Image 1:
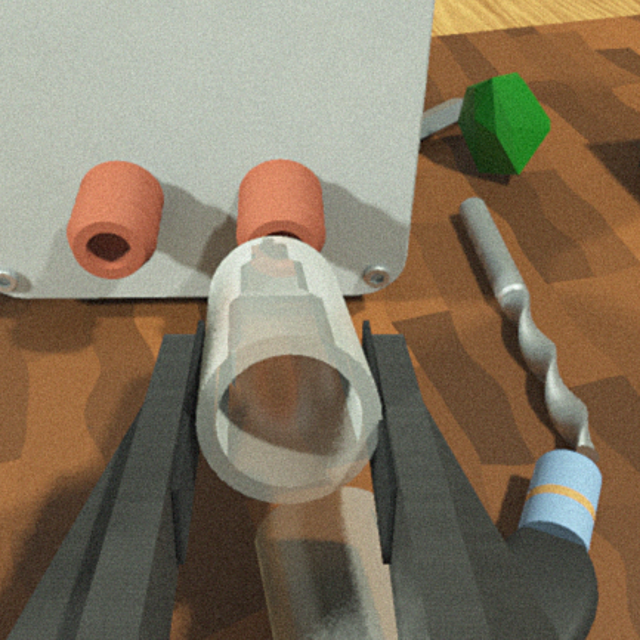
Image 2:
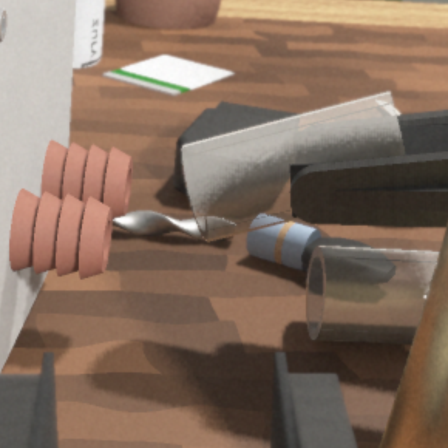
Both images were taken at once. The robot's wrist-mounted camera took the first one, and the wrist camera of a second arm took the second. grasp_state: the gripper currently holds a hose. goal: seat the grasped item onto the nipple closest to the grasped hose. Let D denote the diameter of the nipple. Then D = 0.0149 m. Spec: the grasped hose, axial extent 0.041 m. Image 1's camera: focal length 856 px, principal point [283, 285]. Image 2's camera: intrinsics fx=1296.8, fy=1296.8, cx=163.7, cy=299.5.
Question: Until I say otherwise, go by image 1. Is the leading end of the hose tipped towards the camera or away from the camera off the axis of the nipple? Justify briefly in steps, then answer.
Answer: If it were straight, the hose would be seen about 40° from end-on
It's seen about 19° from end-on
Its tail end leans 40 - 19 = 21° towards the camera, so its leading end points away from the camera
Answer: away
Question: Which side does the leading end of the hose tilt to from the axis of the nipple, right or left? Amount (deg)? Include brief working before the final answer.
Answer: Leading end at [274, 298]
30 mm back along its center line: [284, 380]
If it were straight, that would be at [275, 455]
The difference has a component of 9.7 px right
At about 8.39 px/mm, that's 9.7 / 8.39 = 1.2 mm
Its tail end leans asin(1.2 / 30) = 2° that way, so its leading end points left
Answer: left, 2 deg
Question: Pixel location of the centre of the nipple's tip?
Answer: [281, 249]
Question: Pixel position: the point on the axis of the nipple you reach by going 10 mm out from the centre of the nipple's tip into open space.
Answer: [282, 288]
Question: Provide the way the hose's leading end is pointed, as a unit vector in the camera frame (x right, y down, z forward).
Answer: [-0.05, -0.30, 0.95]
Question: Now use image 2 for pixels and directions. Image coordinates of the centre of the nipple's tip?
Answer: [128, 186]
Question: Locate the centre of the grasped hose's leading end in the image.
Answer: [194, 193]
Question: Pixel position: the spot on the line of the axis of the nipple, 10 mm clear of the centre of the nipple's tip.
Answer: [178, 192]
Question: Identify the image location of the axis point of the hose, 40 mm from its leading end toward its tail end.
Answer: [397, 142]
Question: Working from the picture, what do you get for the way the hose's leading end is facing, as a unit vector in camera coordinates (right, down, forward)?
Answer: [-0.96, 0.23, 0.18]
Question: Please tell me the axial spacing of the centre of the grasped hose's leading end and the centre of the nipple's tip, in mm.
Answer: 13.2 mm
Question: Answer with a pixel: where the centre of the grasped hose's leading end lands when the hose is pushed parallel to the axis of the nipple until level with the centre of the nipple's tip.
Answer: [127, 186]
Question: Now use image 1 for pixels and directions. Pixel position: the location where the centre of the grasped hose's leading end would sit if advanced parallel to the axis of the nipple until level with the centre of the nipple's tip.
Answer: [273, 246]
